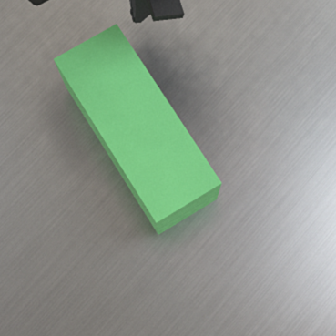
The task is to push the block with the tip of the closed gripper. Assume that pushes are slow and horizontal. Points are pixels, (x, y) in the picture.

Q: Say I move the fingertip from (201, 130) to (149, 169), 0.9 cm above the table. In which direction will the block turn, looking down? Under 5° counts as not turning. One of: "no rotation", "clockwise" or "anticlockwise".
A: clockwise
